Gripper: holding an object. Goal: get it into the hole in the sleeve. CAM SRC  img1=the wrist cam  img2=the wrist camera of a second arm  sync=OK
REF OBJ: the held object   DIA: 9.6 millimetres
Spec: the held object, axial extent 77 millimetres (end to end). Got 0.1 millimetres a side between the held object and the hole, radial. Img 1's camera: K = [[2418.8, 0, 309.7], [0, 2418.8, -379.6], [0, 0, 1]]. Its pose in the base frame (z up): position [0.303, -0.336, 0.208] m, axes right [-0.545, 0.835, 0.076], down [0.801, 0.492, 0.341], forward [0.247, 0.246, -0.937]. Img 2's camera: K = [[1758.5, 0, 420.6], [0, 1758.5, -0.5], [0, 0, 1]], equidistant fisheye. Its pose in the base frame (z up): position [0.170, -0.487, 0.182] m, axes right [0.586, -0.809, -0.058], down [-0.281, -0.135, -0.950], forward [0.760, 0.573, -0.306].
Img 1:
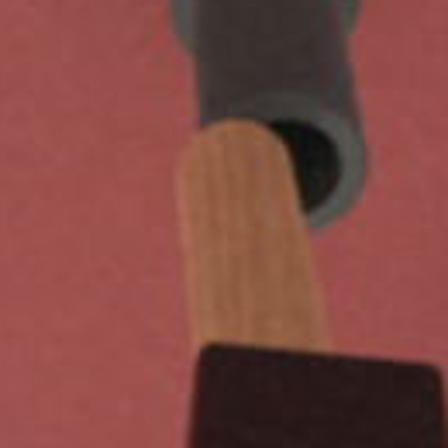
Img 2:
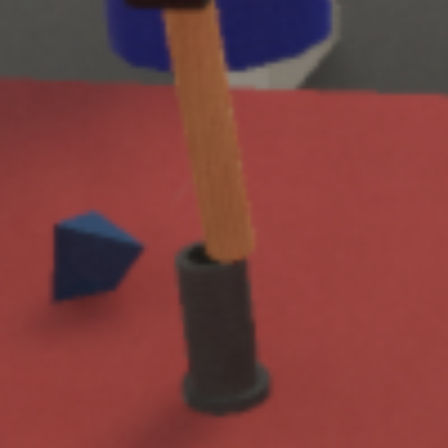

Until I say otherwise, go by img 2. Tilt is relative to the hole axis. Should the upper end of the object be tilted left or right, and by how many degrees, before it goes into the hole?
Right, 3 degrees
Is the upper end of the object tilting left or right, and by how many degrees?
Left, 3 degrees
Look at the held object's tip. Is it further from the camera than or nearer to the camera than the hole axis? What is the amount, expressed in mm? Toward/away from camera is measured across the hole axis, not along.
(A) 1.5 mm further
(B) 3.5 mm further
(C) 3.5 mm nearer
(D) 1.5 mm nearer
D
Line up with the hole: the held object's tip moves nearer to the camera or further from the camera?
Further
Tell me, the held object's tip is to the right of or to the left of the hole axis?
Right
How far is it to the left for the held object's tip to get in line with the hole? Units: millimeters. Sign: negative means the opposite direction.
4.1
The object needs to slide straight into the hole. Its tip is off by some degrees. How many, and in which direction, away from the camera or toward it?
9 degrees, away from the camera.
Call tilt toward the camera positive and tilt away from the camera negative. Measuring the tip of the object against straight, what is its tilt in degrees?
-9°
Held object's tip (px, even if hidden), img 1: [233, 170]
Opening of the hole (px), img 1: [284, 169]
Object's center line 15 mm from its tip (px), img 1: [245, 246]
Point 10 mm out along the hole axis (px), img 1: [292, 237]
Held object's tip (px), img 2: [231, 250]
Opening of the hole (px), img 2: [210, 253]
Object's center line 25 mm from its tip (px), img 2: [212, 143]
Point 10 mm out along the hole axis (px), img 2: [204, 207]
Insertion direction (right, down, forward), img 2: [0.06, 0.95, 0.31]
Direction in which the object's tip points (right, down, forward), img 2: [0.09, 0.88, 0.46]
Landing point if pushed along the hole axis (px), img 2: [231, 254]
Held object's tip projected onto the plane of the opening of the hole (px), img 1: [232, 164]
